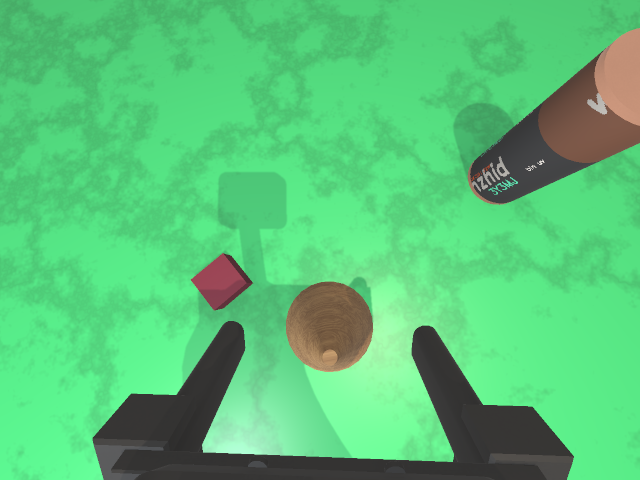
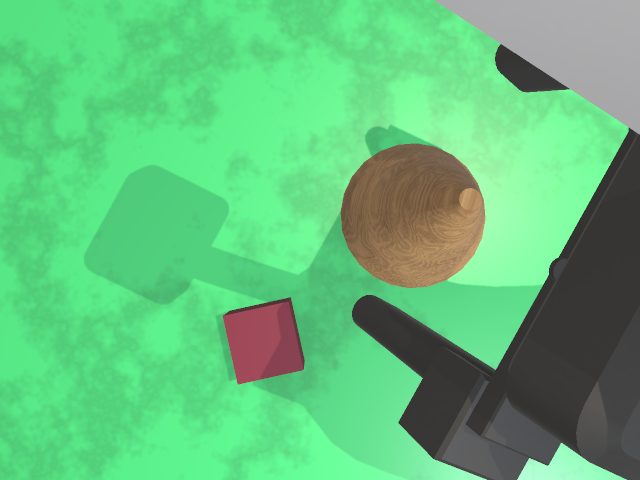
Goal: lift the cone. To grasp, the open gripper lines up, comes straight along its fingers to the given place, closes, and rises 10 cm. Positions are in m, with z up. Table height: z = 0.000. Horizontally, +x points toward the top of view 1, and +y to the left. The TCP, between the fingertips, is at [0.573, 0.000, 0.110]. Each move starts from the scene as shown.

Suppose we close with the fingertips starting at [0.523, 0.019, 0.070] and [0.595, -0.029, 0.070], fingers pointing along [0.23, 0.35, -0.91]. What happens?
It's held firmly, and lifts cleanly.

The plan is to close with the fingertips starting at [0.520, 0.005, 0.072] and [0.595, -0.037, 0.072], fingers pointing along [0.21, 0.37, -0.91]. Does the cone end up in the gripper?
No.

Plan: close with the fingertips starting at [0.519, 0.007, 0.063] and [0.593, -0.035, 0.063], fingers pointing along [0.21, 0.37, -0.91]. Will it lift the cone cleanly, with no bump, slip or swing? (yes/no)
no
